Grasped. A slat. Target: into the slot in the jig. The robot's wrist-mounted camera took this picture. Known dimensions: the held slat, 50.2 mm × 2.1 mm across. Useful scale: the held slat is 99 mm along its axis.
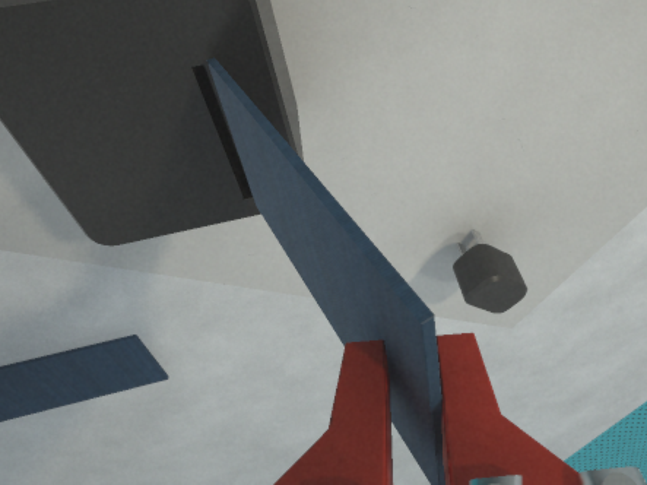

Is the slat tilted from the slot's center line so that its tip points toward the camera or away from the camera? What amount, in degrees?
Away, 12 degrees

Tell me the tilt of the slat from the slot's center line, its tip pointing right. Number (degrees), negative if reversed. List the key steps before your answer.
Tip at [237, 138]
50 mm back along its center line: [306, 237]
If it were straight, that would be at [232, 283]
The difference has a component of 70.8 px right
At about 4.82 px/mm, that's 70.8 / 4.82 = 14.7 mm
Its back end leans asin(14.7 / 50) = 17° that way, so its tip points left
Final answer: -17

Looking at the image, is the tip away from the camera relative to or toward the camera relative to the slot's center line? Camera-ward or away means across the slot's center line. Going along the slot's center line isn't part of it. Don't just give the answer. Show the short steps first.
Tip at [237, 138], slot at [225, 140]
Gap along the axis ≈ 4.9 mm
Pushed straight in, it lands at [237, 128]
Its miss has a component of 12.6 px toward the camera
Scale that way ≈ 2.66 px/mm
Offset = 12.6 / 2.66 = 4.7 mm
Final answer: Toward

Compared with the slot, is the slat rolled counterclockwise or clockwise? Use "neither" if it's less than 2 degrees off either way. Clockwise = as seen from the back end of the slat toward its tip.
neither
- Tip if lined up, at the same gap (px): [225, 150]
